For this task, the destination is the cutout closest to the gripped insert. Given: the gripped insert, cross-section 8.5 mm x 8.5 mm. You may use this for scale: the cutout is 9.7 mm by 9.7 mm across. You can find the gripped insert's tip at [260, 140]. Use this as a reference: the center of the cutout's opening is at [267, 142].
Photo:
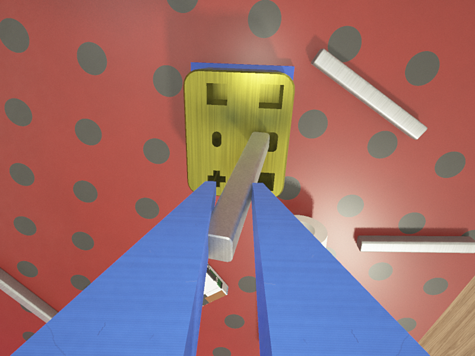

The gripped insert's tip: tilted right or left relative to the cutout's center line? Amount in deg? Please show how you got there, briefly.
Tip at [260, 140]
50 mm back along its center line: [235, 200]
If it were straight, that would be at [262, 185]
The difference has a component of 28.7 px left
At about 3.22 px/mm, that's 28.7 / 3.22 = 8.9 mm
Its rear end leans asin(8.9 / 50) = 10° that way, so its tip points right
So: 10 degrees right

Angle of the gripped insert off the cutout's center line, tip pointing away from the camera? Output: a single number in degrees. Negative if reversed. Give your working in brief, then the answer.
Tip at [260, 140]
50 mm back along its center line: [235, 200]
If it were straight, that would be at [262, 185]
The difference has a component of 13.7 px farther from the camera
At about 2.89 px/mm, that's 13.7 / 2.89 = 4.7 mm
Its rear end leans asin(4.7 / 50) = 5° that way, so its tip points closer to the camera
So: -5
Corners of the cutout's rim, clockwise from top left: [257, 131], [278, 132], [276, 152], [256, 151]
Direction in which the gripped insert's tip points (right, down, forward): [0.23, -0.50, 0.84]
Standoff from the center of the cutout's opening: 2.0 mm
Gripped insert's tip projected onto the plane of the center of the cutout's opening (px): [260, 139]
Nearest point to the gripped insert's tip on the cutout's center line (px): [267, 143]
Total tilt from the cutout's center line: 12 degrees
